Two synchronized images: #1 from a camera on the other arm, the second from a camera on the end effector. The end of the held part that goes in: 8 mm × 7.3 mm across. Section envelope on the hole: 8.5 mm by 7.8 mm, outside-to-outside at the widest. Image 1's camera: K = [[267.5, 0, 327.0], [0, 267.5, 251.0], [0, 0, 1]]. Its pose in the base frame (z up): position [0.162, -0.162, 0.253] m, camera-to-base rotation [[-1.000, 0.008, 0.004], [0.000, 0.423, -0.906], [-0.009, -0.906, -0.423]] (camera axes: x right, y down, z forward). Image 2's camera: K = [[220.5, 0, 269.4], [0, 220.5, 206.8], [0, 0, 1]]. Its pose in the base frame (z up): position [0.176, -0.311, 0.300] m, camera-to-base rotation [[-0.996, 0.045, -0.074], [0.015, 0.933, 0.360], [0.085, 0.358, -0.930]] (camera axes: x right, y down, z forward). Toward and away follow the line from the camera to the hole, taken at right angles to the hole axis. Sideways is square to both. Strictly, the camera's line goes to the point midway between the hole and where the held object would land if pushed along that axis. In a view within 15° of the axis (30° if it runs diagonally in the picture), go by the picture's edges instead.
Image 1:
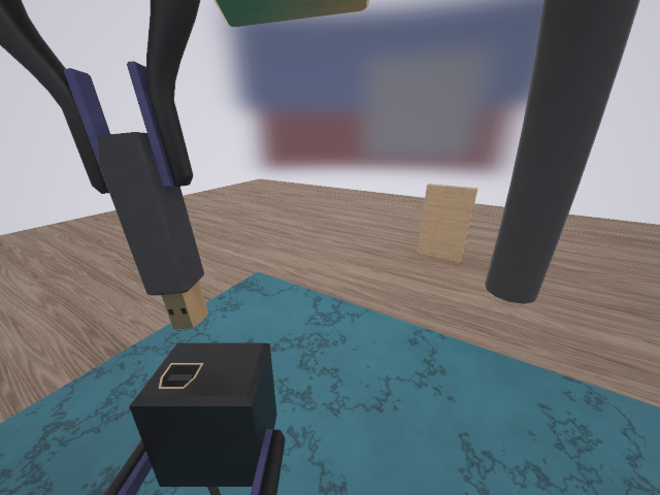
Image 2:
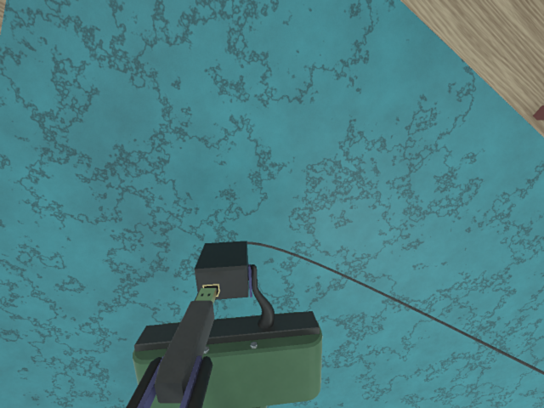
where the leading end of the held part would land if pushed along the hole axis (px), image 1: (197, 355)
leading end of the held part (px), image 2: (209, 293)
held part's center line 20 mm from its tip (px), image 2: (197, 322)

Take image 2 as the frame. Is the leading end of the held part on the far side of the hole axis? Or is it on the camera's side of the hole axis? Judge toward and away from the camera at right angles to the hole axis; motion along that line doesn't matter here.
camera's side
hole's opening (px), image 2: (211, 290)
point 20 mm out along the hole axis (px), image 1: (163, 315)
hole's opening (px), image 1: (179, 375)
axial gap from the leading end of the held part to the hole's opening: 12.3 mm
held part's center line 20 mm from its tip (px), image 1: (169, 257)
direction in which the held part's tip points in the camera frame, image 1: [0.09, 0.93, 0.35]
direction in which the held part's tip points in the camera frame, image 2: [0.00, -0.28, 0.96]
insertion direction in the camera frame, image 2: [-0.09, -0.30, 0.95]
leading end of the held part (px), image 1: (189, 321)
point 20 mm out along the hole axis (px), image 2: (205, 316)

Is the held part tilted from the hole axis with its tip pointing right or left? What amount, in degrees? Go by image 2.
5.3° right
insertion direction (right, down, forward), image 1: [0.00, 0.93, 0.37]
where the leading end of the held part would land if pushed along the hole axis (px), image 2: (212, 279)
